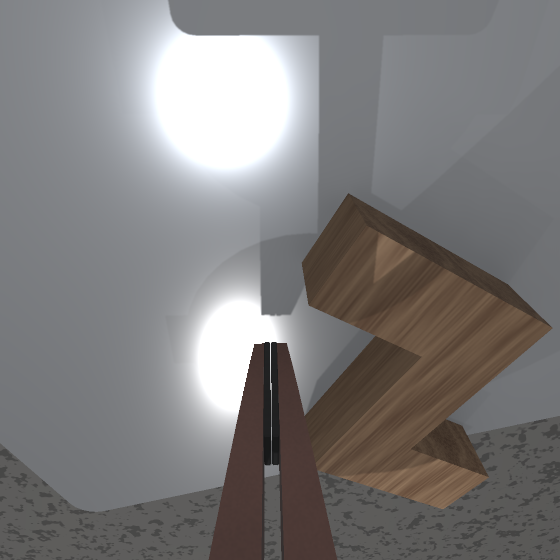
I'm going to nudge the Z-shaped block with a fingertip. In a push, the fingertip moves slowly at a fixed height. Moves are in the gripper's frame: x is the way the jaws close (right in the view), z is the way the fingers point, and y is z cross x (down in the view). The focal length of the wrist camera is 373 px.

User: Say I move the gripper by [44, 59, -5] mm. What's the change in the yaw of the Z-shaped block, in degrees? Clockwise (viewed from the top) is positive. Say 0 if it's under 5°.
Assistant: -28

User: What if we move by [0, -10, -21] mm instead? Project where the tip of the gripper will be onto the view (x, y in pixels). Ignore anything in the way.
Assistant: [271, 386]

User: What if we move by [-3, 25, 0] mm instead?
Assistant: [264, 401]

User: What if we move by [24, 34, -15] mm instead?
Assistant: [337, 449]
